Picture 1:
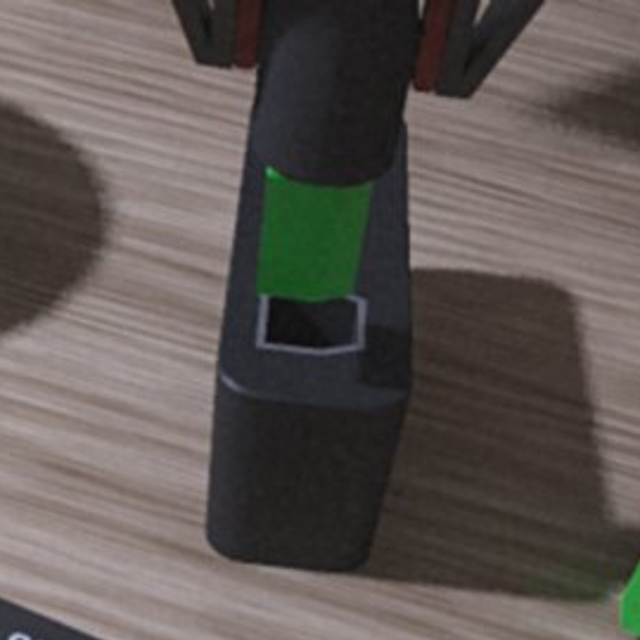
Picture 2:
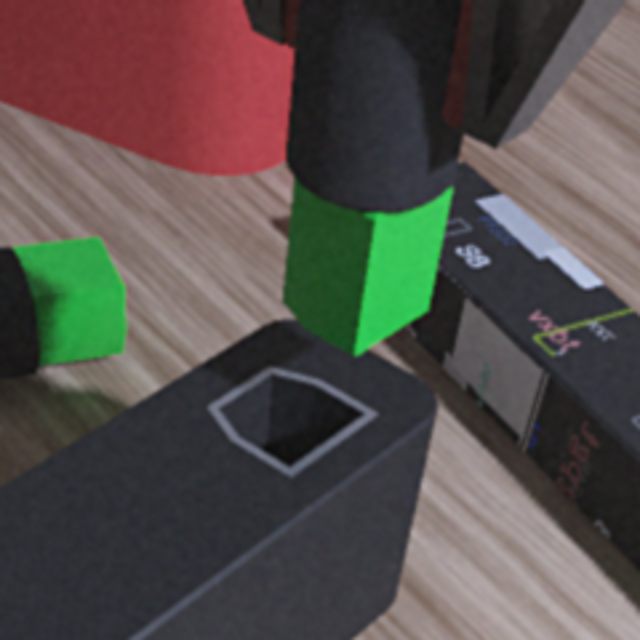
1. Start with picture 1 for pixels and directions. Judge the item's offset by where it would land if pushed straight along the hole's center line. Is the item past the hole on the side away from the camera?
No
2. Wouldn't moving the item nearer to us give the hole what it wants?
No
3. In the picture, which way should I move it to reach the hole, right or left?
right
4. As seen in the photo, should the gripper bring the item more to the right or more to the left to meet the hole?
It should bring it more to the right.
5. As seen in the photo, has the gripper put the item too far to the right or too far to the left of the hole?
It has put it too far to the left.
